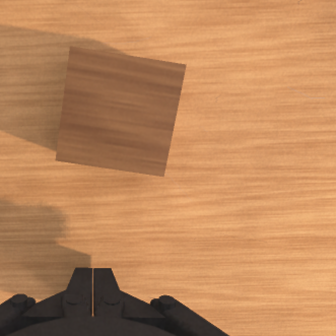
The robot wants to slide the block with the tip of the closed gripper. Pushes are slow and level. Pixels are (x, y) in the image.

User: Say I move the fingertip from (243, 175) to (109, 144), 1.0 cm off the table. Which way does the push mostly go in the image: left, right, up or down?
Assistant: left

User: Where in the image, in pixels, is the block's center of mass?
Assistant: (116, 114)

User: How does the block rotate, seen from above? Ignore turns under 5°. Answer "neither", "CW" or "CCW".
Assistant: CW
